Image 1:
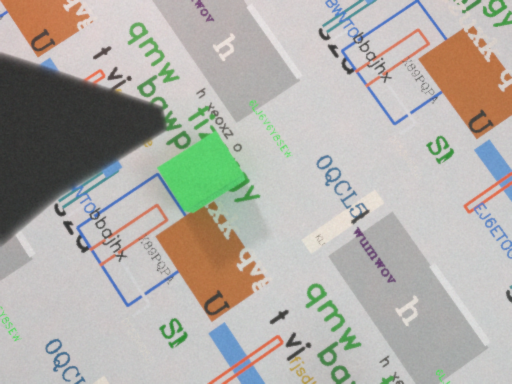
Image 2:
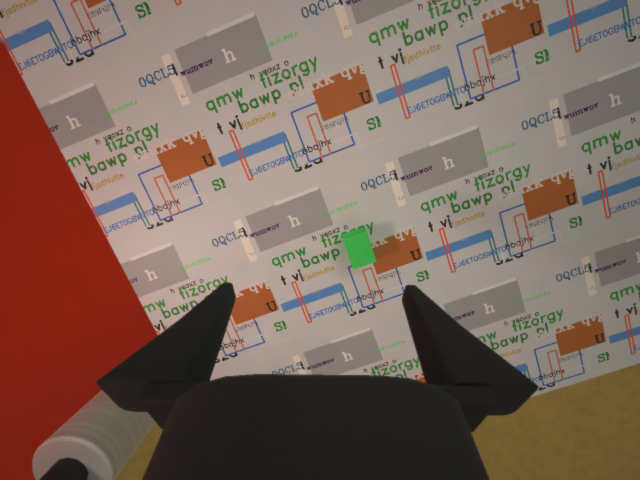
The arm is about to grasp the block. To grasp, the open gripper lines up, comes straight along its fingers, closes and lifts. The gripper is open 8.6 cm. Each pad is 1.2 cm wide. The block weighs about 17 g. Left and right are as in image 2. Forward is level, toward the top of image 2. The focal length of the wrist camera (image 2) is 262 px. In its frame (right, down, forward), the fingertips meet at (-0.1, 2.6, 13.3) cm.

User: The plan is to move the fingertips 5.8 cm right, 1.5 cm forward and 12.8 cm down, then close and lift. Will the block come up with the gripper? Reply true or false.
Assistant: true
